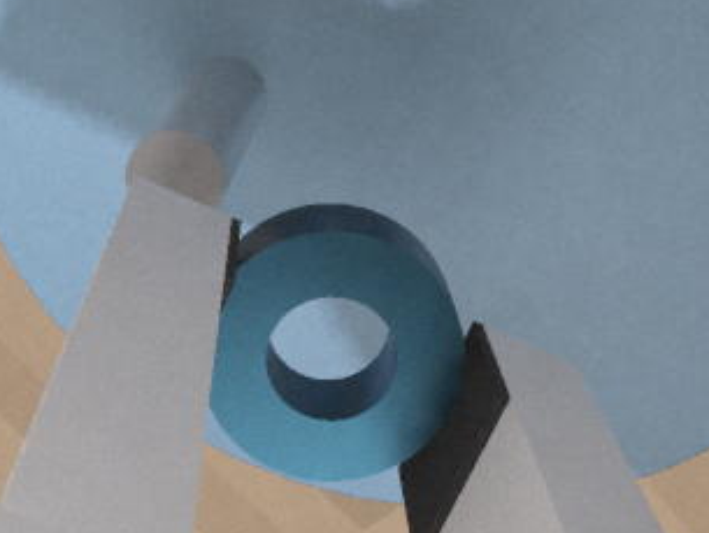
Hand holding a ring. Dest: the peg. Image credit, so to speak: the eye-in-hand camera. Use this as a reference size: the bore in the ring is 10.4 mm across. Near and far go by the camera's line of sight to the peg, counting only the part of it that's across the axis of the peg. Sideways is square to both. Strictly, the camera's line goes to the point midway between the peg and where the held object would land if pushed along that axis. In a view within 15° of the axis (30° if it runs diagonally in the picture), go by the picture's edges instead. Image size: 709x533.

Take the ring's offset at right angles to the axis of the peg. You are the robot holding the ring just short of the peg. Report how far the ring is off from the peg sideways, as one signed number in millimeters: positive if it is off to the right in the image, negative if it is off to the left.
+17.0 mm
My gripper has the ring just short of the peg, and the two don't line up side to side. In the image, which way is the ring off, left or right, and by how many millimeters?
Right, 17.0 mm
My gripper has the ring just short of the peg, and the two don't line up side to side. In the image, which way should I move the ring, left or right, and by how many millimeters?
Left, 17.0 mm
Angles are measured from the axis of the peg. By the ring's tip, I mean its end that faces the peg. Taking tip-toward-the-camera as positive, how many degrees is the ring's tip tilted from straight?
-7 degrees
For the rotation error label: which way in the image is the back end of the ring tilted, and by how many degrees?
Right, 5°
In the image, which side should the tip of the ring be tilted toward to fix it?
Right
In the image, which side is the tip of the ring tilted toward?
Left
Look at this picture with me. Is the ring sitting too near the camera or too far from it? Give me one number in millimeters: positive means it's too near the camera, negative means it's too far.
-3.6 mm
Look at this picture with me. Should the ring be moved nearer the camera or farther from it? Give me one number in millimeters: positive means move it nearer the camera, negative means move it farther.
+3.6 mm
